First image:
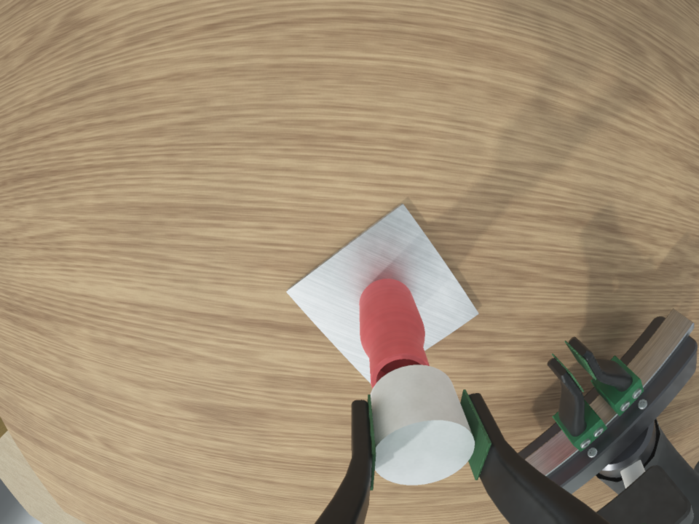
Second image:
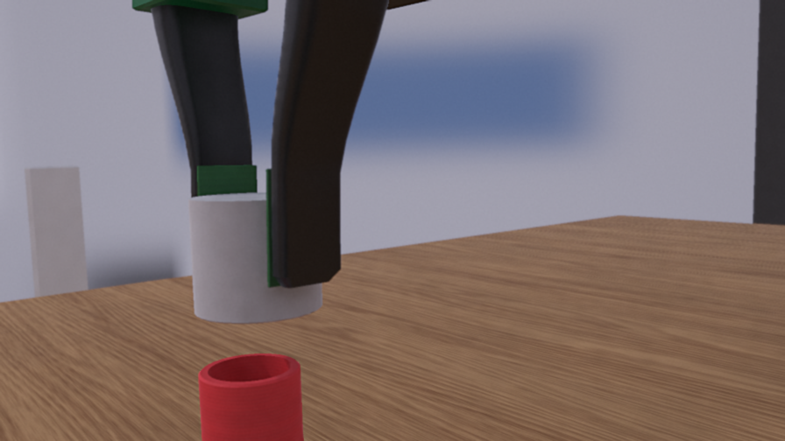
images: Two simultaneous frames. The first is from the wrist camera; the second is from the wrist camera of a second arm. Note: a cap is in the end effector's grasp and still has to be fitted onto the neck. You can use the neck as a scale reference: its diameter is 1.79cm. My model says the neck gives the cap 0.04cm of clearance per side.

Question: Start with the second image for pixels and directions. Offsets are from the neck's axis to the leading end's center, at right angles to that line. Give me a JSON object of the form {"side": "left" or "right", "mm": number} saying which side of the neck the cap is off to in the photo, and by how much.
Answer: {"side": "right", "mm": 2.2}
